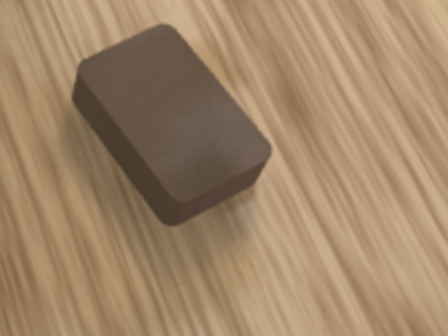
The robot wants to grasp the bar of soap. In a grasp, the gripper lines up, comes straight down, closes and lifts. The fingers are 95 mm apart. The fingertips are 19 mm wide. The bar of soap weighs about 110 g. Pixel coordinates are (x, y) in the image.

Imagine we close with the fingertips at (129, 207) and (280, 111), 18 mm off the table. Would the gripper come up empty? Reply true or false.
false
